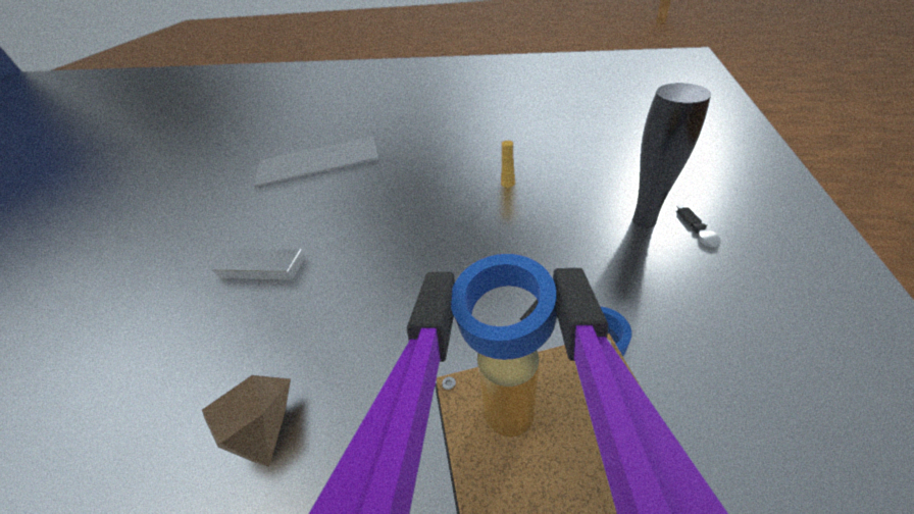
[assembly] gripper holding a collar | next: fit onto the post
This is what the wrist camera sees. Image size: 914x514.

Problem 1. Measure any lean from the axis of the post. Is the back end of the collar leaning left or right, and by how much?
Left, 5.7°
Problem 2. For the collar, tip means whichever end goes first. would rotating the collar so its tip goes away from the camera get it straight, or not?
no
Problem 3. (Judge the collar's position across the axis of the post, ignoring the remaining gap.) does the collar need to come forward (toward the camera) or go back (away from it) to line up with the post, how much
forward, 9 mm
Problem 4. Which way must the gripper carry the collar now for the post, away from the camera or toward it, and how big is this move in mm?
Toward the camera, 9 mm.
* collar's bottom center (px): [506, 314]
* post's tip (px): [507, 357]
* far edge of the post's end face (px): [507, 331]
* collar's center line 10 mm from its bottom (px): [502, 297]
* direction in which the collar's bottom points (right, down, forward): [0.19, 0.66, 0.72]
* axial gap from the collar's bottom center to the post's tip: 13 mm
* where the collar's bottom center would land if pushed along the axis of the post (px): [507, 336]
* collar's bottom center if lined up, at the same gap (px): [507, 336]
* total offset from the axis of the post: 9 mm
